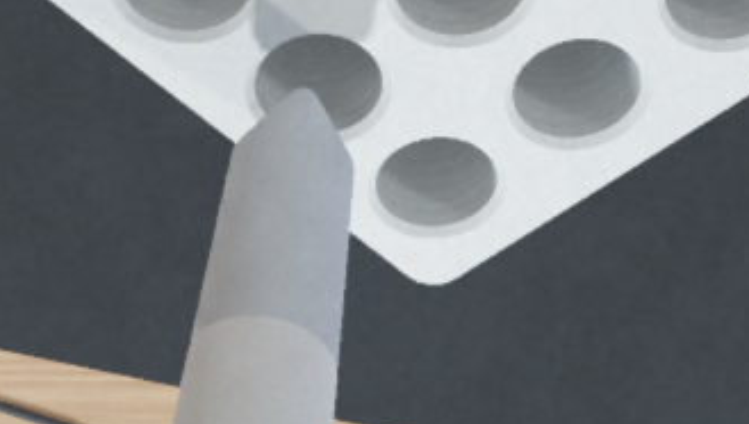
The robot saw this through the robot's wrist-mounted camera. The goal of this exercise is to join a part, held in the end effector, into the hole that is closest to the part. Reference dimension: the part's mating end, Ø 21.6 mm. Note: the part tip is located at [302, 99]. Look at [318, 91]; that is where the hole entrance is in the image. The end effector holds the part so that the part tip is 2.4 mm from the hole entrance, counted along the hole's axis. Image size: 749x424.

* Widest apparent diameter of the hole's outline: 129 px
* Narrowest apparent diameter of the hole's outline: 100 px
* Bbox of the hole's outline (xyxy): [254, 39, 383, 139]
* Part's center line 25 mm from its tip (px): [288, 191]
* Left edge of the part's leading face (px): [288, 99]
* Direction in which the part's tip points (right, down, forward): [0.10, -0.48, 0.87]
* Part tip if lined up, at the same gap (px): [319, 99]
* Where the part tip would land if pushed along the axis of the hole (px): [302, 91]

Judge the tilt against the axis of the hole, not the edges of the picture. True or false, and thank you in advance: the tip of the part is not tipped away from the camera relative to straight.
False

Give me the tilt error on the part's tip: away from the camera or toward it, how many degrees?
Away from the camera, 2.8°

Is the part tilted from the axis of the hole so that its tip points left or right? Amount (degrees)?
6.5° right

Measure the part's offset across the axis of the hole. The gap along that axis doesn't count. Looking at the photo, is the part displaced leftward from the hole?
Yes

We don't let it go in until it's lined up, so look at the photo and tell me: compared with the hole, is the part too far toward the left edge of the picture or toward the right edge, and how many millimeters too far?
Toward the left edge, 3 mm
